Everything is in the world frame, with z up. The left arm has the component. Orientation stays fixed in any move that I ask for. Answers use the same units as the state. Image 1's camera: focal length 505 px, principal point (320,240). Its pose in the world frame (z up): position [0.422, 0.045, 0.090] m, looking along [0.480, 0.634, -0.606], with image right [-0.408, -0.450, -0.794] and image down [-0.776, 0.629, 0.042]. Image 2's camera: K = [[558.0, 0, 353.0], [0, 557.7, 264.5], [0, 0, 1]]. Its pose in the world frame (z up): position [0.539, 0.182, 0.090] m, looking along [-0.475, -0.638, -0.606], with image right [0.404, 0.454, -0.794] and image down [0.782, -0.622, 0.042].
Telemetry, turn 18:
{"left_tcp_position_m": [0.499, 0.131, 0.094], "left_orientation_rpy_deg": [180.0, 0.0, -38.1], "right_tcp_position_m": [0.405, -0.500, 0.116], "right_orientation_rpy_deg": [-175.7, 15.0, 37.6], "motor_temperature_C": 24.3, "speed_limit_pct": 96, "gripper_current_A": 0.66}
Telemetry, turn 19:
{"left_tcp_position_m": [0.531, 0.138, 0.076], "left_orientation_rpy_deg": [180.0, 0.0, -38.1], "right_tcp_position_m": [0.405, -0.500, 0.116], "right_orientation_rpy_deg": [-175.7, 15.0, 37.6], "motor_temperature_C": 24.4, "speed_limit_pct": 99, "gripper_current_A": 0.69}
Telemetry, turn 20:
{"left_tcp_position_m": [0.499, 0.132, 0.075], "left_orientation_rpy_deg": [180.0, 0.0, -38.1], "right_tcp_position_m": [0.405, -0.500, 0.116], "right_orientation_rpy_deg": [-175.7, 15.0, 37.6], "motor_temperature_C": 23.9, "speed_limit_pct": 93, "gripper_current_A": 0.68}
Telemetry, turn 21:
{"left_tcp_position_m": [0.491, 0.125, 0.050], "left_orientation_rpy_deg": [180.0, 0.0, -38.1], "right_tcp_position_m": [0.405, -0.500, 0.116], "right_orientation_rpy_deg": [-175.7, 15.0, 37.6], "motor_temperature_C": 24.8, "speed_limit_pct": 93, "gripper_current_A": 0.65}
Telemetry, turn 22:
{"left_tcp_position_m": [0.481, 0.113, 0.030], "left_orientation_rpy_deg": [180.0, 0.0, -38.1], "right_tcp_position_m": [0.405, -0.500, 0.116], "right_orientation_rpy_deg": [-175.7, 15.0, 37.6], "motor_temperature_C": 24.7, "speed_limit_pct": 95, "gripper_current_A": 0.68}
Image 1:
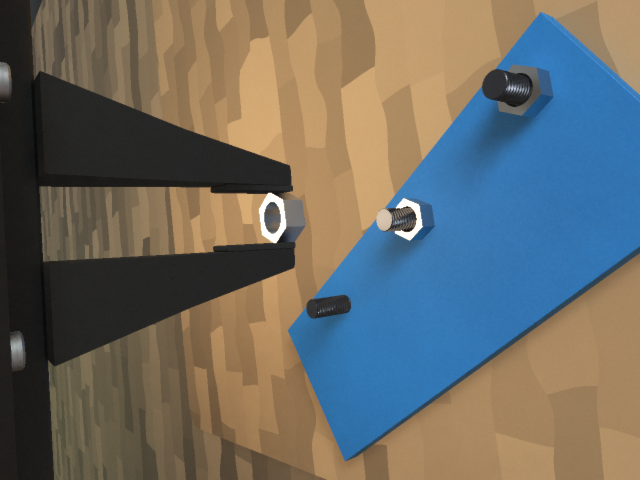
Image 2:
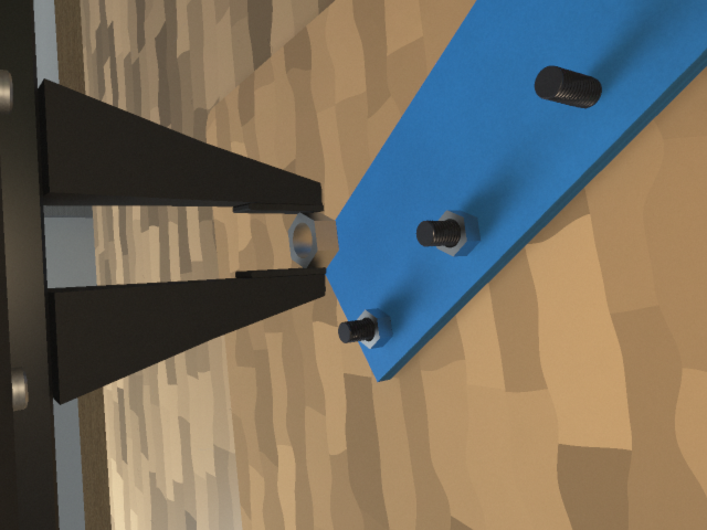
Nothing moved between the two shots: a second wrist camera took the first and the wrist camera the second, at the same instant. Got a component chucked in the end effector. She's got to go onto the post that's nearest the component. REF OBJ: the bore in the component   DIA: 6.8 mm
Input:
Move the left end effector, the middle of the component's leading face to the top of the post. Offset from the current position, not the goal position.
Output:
[-0.001, 0.001, -0.027]
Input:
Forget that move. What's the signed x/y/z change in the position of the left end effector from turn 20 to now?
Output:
[-0.018, -0.019, -0.045]
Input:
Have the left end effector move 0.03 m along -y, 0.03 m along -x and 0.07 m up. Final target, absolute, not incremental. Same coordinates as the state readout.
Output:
[0.451, 0.083, 0.100]
